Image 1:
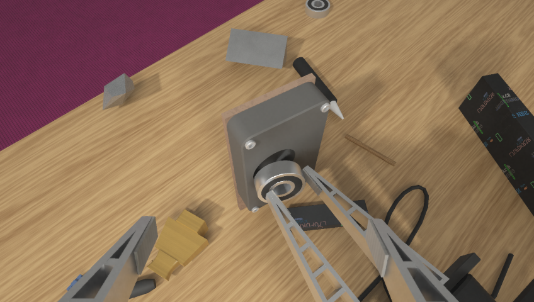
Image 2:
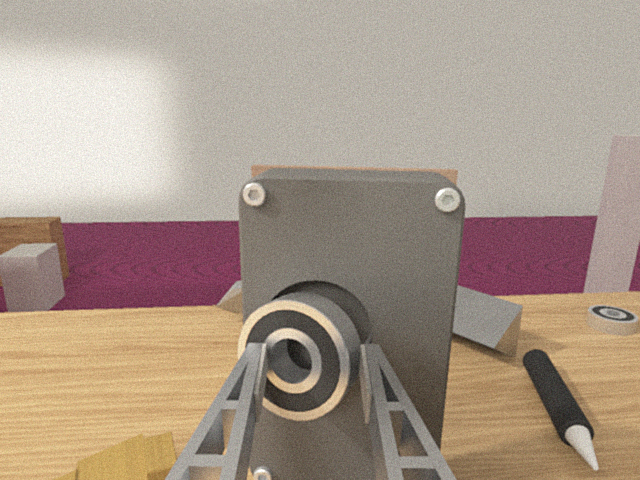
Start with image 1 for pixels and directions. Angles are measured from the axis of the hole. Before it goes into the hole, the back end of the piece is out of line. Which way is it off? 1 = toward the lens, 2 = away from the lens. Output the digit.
1
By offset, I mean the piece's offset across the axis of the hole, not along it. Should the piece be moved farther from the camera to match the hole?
No
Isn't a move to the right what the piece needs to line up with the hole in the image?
Yes
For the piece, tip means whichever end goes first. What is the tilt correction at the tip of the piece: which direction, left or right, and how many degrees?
Left, 12.9°
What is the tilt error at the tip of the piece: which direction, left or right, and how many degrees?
Right, 12.9°
